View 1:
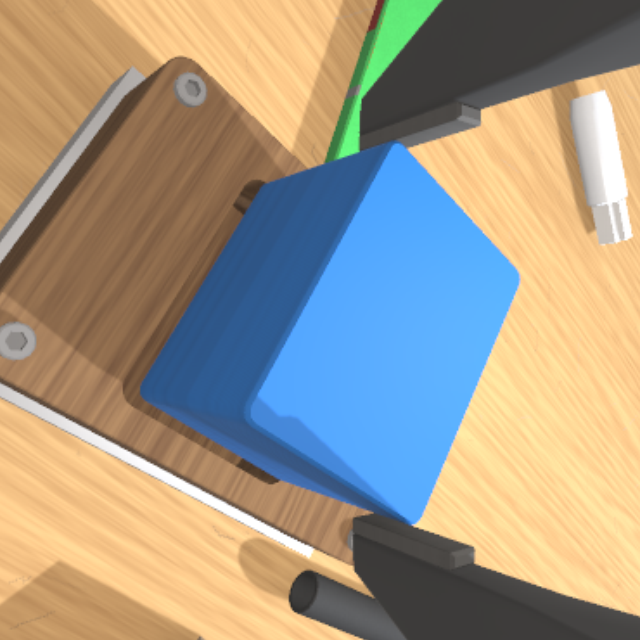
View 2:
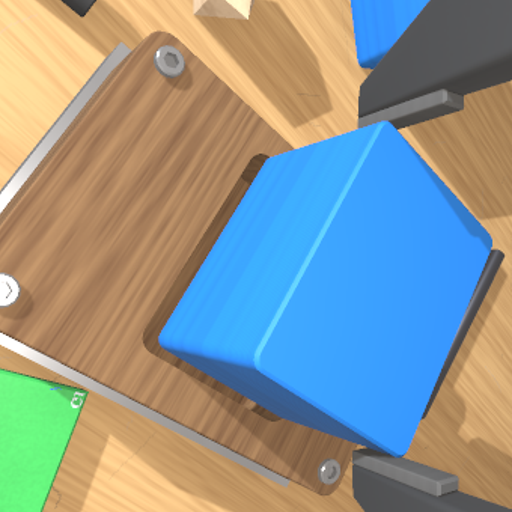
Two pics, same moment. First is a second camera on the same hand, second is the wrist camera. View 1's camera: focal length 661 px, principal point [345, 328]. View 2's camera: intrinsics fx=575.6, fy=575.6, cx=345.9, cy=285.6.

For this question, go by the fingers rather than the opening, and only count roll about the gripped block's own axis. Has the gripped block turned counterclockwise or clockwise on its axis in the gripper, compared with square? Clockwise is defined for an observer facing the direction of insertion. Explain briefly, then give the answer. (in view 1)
Across its leading end, its midline runs from [217, 439] to [328, 238]
Square in the fingers, that would run from [274, 452] to [277, 214]
So it's rolled about 32° clockwise
Answer: clockwise

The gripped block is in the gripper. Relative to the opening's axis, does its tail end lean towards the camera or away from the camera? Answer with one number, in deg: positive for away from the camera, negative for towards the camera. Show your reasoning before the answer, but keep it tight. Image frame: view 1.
If it were straight, the gripped block would be seen about 32° from end-on
It's seen about 31° from end-on
Its tail end leans 32 - 31 = 1° towards the camera, so its leading end points away from the camera
Answer: -1

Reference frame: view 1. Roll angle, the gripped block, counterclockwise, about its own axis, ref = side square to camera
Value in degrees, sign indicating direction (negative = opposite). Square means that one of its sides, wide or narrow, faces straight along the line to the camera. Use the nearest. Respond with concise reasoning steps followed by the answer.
Across its leading end, its midline runs from [217, 439] to [328, 238]
Square to the camera, that would run from [274, 452] to [277, 214]
So it's rolled about 32° clockwise
Answer: -32

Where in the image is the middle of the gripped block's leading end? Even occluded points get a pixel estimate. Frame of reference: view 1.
[276, 333]

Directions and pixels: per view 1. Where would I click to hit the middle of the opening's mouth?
[265, 333]

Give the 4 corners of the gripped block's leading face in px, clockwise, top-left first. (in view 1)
[266, 182], [382, 286], [285, 480], [137, 393]

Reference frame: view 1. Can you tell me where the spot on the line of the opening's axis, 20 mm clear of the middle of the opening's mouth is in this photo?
[328, 334]

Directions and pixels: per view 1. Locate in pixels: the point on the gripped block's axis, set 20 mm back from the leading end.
[341, 334]

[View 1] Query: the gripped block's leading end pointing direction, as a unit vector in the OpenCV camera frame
[-0.61, 0.00, 0.79]

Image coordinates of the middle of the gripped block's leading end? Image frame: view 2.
[278, 289]

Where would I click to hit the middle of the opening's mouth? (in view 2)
[269, 288]

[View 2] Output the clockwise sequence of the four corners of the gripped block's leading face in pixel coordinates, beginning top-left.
[270, 156], [371, 248], [286, 418], [157, 342]

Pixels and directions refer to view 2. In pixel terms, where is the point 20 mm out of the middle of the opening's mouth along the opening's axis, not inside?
[324, 289]

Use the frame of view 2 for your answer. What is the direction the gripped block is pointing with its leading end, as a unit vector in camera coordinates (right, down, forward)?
[-0.63, -0.01, 0.78]

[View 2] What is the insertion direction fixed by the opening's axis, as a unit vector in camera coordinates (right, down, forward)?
[-0.62, 0.00, 0.78]

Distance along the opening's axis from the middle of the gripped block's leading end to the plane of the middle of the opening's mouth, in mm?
3.7 mm

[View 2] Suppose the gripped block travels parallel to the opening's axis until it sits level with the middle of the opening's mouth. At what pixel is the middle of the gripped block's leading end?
[269, 289]

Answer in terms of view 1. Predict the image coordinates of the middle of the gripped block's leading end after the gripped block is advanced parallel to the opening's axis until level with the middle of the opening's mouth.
[265, 332]
